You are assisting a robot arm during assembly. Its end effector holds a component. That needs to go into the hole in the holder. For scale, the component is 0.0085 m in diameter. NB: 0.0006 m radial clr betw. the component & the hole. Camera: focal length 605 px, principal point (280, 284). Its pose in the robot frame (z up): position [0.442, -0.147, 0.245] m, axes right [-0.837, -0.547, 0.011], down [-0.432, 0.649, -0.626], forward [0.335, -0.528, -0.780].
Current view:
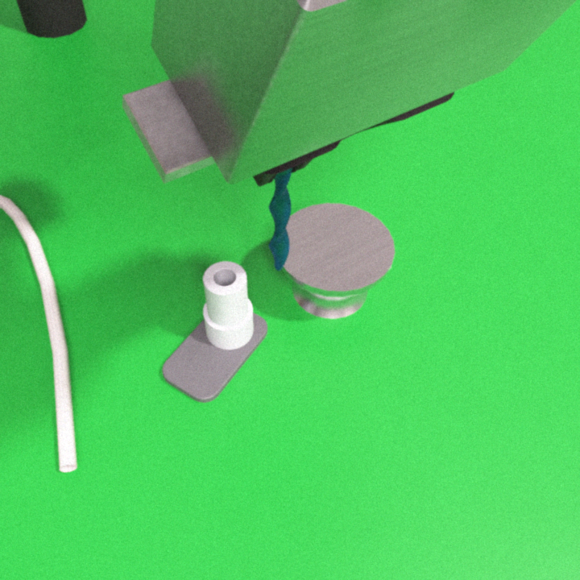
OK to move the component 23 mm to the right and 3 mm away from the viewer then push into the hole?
Not yet. That move goes the wrong way. Shift the component 23 mm to the left and 3 mm away from the viewer. Then slide it straight in.
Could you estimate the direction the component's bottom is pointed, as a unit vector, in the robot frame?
[0.00, 0.00, -1.00]
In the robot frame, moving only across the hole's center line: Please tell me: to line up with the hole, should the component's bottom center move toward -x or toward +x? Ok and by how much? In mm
20 mm +x
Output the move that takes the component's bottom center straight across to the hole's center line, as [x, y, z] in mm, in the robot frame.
[20.0, 11.7, 0.0]
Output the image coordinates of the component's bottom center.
(278, 263)
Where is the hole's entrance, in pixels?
(224, 277)
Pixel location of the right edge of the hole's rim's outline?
(236, 276)
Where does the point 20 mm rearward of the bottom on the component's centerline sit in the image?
(279, 229)
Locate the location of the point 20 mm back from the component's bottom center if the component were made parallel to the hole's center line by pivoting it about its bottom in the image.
(279, 229)
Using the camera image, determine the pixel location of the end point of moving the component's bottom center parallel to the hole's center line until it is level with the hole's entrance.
(278, 279)
